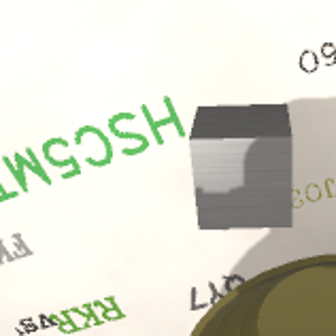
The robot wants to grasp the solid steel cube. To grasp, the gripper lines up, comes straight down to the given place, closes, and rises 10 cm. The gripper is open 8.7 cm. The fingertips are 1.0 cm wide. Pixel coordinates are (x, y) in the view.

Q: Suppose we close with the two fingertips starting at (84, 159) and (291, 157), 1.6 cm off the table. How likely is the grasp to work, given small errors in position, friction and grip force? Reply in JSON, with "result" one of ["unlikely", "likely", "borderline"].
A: {"result": "borderline"}
